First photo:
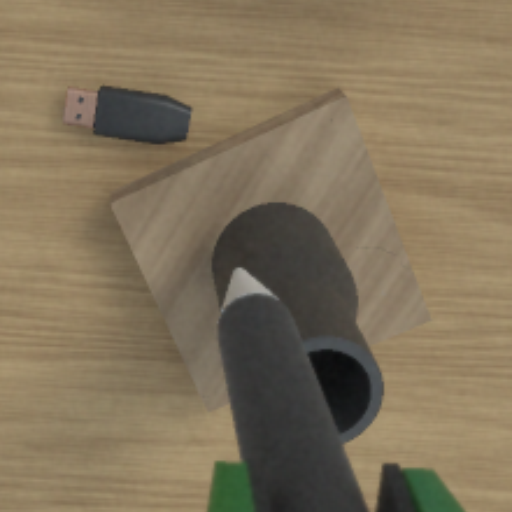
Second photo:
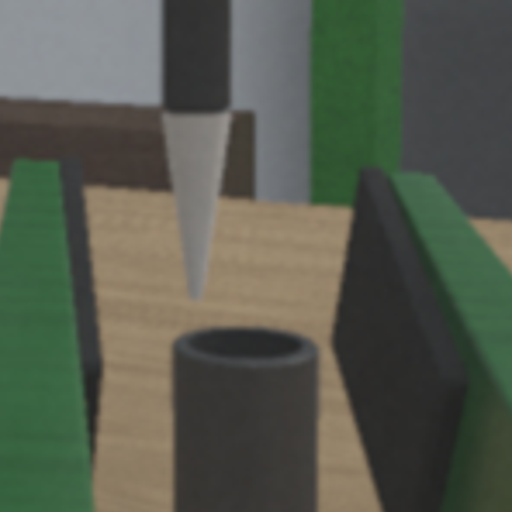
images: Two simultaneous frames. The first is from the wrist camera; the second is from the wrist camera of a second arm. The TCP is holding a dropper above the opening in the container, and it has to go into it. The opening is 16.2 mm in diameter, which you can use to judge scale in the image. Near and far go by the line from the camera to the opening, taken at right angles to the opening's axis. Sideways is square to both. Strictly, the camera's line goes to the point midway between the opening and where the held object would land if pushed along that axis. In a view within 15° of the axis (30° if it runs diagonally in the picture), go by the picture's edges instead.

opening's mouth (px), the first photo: [322, 394]
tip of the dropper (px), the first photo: [239, 274]
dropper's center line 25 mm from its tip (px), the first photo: [252, 319]
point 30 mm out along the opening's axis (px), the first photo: [352, 474]
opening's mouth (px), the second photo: [245, 343]
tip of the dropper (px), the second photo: [195, 298]
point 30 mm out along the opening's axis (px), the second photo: [245, 135]
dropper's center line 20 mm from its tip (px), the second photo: [196, 172]
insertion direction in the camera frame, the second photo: [0.02, 0.99, 0.13]
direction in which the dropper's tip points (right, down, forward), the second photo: [0.01, 1.00, 0.09]
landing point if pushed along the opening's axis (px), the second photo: [195, 300]
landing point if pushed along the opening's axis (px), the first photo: [239, 273]

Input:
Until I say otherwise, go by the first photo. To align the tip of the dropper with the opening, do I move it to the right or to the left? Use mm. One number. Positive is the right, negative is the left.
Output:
+6.7

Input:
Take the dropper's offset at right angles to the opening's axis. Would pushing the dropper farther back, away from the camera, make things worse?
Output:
No

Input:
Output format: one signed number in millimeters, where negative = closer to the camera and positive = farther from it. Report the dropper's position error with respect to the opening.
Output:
-24.8

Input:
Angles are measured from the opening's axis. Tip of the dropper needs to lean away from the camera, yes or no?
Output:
No

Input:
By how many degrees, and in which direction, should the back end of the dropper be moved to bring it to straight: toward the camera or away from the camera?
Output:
3°, away from the camera

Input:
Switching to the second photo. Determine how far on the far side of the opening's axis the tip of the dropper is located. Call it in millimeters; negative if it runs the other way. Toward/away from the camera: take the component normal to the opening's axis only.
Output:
+24.7
